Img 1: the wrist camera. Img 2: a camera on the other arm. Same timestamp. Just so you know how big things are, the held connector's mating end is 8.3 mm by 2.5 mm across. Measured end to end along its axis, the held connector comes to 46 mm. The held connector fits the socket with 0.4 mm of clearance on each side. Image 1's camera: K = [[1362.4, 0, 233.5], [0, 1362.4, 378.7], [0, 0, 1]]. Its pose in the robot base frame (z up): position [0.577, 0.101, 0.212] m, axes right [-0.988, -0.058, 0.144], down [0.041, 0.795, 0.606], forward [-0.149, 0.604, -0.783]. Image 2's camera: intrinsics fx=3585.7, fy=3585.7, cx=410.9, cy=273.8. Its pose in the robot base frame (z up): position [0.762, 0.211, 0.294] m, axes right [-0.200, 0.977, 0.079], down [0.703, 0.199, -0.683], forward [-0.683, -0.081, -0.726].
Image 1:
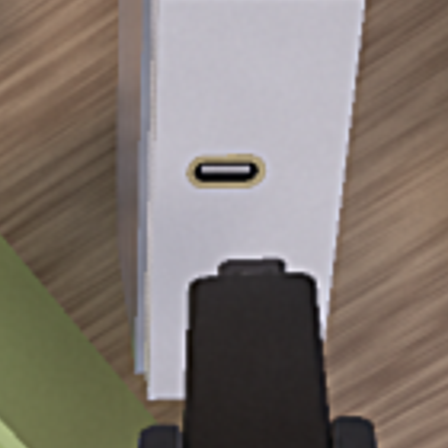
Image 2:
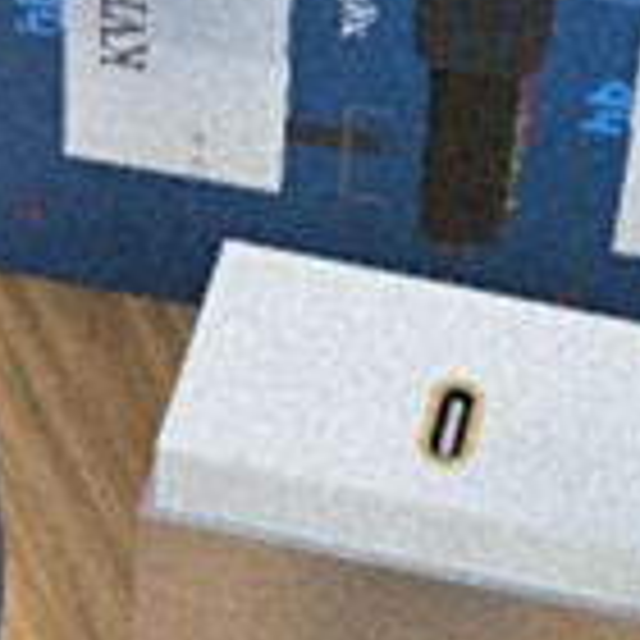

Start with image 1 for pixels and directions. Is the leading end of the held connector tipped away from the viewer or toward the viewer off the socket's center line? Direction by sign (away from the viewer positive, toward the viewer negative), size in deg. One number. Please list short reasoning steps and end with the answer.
Leading end at (252, 266)
30 mm back along its center line: (256, 422)
If it were straight, that would be at (296, 422)
The difference has a component of 8.6 px toward the viewer
At about 7.29 px/mm, that's 8.6 / 7.29 = 1.2 mm
Its rear end leans asin(1.2 / 30) = 2° that way, so its leading end points away from the viewer
=> 2

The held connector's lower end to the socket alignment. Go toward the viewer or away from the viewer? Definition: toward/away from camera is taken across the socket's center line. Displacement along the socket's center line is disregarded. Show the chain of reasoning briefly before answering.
Image 1: leading end at (252, 266), socket at (226, 171)
Image 2: leading end at (460, 224), socket at (451, 422)
Let g be the gap along the axis, d the offset away from image 1's camera, and s the offset to the right in image 1
s ≈ -0.2 mm
In image 1 it looks 11.8 mm out along the axis: 0.5 g + 0.87 d = 11.8
In image 2 it looks 16.9 mm out along the axis: 0.66 g + 0.15 d + 0.74 s = 16.9
Solving: g = 26.2 mm, d = -1.5 mm
=> Away

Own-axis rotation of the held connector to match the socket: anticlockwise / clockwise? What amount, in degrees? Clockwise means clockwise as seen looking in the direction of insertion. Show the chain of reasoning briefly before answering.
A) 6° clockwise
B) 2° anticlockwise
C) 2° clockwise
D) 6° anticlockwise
Across its leading end, its midline runs from (218, 267) to (285, 265)
Matched to the socket, that would run from (218, 264) to (285, 268)
So it's rolled about 6° anticlockwise
=> A

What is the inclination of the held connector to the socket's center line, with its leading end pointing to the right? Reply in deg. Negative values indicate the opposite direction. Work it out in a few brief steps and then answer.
Leading end at (252, 266)
30 mm back along its center line: (256, 422)
If it were straight, that would be at (296, 422)
The difference has a component of 38.5 px to the left
At about 9.61 px/mm, that's 38.5 / 9.61 = 4.0 mm
Its rear end leans asin(4.0 / 30) = 8° that way, so its leading end points to the right
=> 8

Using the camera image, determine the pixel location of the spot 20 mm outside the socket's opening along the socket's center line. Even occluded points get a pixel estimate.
(248, 249)

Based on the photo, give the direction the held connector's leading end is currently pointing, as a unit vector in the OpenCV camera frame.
[0.00, -0.61, 0.79]

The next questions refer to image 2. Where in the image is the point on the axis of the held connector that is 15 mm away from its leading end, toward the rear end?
(472, 116)

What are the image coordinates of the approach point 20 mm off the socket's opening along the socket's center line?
(471, 272)

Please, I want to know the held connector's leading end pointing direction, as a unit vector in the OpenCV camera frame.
[-0.05, 0.58, 0.81]

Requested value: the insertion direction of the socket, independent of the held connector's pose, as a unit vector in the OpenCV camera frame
[-0.08, 0.68, 0.73]

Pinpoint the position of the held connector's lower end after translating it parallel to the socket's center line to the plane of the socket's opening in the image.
(435, 424)

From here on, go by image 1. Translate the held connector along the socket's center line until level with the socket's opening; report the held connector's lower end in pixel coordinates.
(222, 162)
